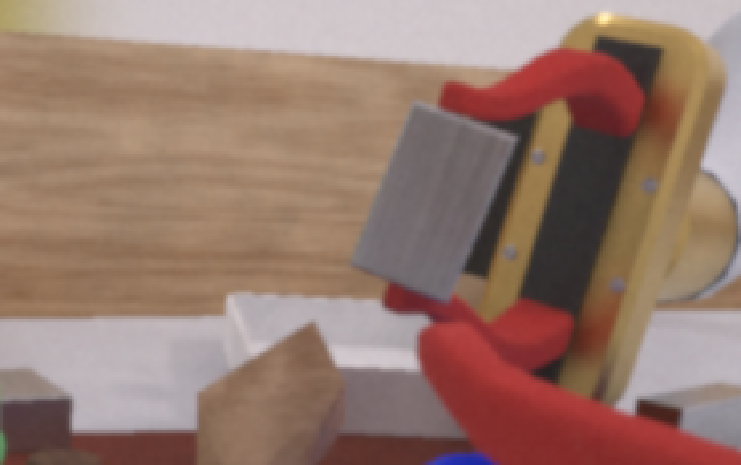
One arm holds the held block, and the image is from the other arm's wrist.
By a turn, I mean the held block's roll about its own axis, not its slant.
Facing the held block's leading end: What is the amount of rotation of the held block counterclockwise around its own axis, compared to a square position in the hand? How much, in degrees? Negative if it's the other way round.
-6
